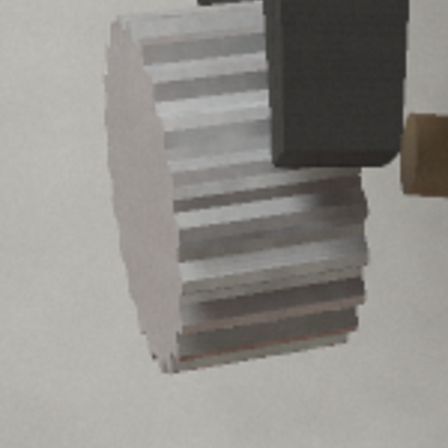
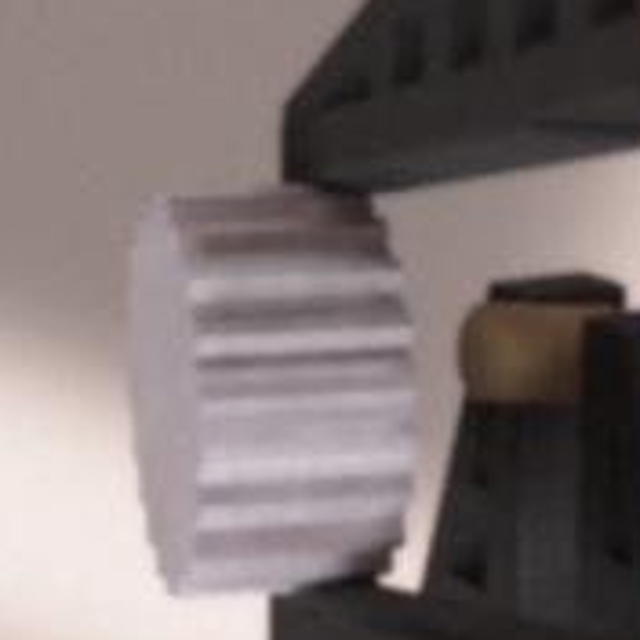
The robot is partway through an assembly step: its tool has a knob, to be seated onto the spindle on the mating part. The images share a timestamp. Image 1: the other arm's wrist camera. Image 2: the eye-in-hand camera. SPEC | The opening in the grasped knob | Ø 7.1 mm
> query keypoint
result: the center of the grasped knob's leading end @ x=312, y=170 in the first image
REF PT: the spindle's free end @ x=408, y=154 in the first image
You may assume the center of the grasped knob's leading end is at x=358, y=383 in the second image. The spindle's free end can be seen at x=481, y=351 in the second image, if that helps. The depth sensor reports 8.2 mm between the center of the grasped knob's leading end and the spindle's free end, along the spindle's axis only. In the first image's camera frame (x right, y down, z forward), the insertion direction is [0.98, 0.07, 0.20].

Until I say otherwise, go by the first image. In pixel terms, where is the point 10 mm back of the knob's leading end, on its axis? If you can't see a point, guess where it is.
x=188, y=188

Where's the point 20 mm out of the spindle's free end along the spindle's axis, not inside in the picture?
x=160, y=138

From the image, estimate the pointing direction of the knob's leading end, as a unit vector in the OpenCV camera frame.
[0.94, -0.12, 0.33]

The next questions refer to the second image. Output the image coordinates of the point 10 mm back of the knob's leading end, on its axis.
x=215, y=391

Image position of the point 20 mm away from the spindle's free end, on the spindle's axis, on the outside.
x=216, y=341

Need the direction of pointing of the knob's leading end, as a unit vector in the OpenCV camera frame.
[0.98, -0.05, 0.18]

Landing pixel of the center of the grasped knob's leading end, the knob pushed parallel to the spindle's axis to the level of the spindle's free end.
x=462, y=386

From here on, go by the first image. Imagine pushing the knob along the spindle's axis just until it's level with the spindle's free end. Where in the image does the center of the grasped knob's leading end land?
x=414, y=177

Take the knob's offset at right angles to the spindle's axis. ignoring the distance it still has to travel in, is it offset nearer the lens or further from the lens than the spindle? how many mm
nearer the lens, 2.9 mm

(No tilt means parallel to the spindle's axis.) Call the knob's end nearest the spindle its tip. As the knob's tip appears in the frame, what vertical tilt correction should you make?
Tip tilted down

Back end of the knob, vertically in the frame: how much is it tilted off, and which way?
11°, down

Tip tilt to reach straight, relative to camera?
7° toward the camera.

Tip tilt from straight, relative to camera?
7° away from the camera.
